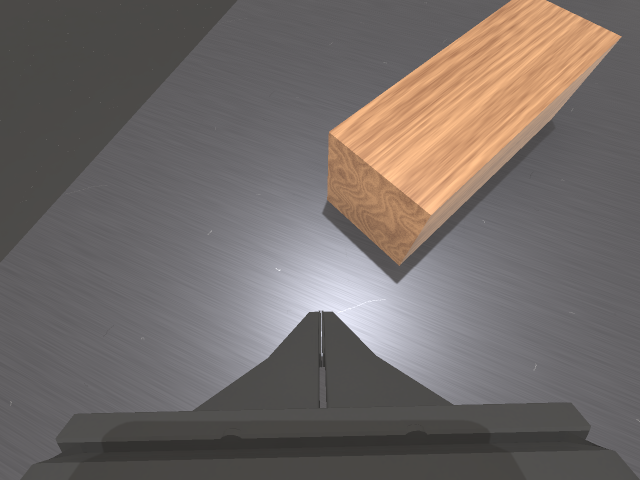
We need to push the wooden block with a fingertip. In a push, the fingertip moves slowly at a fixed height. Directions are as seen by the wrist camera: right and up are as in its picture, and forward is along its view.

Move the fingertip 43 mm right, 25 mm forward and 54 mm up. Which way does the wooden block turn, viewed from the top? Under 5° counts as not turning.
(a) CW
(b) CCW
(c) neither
c

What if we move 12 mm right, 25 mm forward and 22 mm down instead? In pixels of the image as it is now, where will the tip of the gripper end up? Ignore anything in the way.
(350, 355)

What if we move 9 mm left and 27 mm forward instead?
(298, 301)

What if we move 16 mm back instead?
(321, 329)
